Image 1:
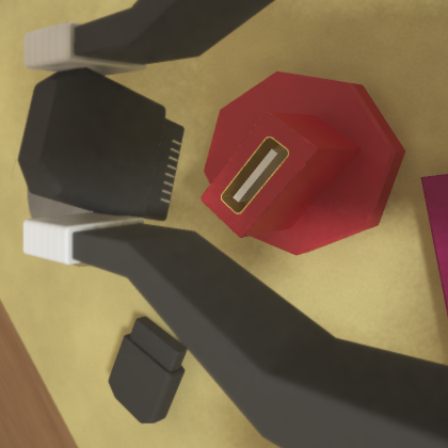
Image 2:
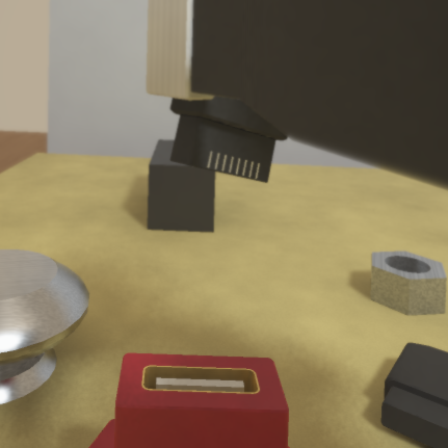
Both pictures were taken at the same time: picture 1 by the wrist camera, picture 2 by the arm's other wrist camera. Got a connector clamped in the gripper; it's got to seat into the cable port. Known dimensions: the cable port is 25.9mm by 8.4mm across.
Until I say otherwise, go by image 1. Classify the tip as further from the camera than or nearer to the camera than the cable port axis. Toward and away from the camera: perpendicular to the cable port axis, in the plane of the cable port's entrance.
Nearer

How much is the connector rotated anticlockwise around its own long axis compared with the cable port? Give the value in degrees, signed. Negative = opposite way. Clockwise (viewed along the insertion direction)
37

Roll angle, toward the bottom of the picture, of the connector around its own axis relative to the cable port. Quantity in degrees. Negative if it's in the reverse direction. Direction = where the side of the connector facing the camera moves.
-37

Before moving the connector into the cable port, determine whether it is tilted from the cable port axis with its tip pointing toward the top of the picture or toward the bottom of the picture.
Down

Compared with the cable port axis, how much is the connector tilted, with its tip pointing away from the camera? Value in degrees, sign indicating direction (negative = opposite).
-1
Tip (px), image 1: (163, 172)
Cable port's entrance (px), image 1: (253, 176)
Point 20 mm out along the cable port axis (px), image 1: (217, 178)
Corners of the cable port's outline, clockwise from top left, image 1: (268, 135), (290, 152), (238, 214), (220, 197)
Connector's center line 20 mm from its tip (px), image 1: (112, 152)
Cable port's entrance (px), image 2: (200, 379)
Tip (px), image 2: (220, 172)
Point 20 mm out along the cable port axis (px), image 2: (202, 294)
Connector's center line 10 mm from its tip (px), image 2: (229, 129)
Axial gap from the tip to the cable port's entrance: 48.5 mm
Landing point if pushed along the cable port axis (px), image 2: (214, 379)
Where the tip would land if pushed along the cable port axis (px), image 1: (259, 168)
